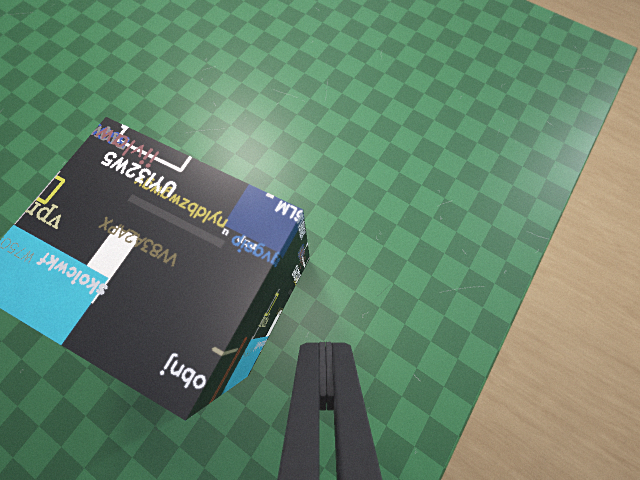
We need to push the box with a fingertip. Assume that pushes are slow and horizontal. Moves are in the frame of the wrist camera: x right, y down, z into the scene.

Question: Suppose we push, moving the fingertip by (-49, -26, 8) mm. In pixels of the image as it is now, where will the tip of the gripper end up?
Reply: (204, 277)

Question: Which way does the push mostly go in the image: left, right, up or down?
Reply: left

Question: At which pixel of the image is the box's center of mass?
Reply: (188, 267)

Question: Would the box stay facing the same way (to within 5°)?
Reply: Yes.

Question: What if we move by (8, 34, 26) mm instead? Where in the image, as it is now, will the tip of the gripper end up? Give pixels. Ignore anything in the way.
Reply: (342, 400)

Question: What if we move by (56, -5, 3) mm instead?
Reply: (468, 332)
